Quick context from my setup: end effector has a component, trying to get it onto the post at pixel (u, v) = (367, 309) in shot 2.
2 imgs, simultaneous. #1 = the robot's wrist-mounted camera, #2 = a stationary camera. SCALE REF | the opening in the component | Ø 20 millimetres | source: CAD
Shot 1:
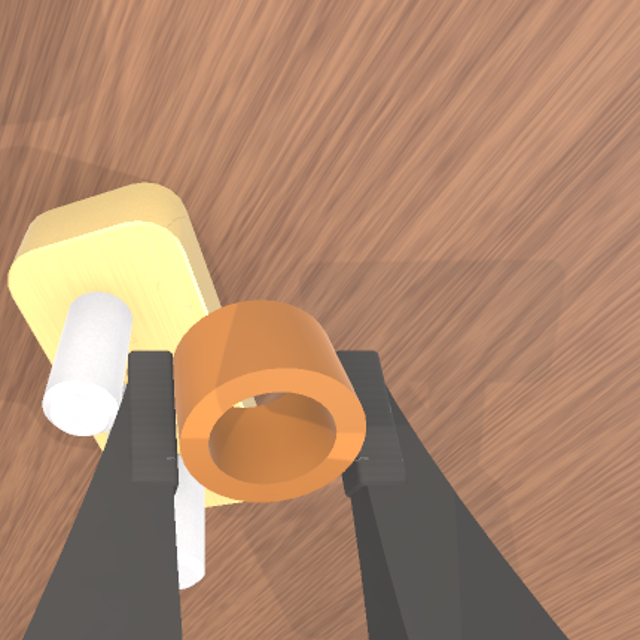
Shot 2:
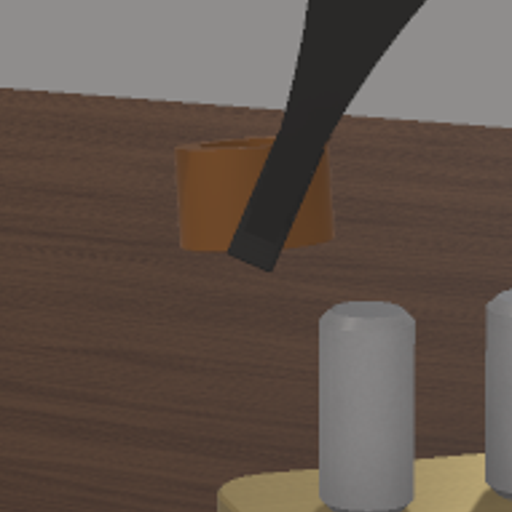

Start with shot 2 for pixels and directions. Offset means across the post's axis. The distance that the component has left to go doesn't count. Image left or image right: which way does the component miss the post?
Image left

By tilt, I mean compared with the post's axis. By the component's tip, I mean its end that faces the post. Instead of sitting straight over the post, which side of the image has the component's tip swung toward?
Right

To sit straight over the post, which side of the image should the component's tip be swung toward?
Left

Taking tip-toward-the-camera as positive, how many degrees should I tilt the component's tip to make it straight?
-6 degrees

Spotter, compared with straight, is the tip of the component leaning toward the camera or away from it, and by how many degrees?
Toward the camera, 6°

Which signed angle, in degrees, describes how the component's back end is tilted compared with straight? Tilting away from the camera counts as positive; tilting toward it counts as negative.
+6°

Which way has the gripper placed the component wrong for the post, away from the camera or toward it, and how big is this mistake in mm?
Away from the camera, 34 mm.

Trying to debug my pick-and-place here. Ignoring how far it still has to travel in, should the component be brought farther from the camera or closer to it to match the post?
Closer

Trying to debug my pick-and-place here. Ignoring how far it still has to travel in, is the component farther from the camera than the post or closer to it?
Farther
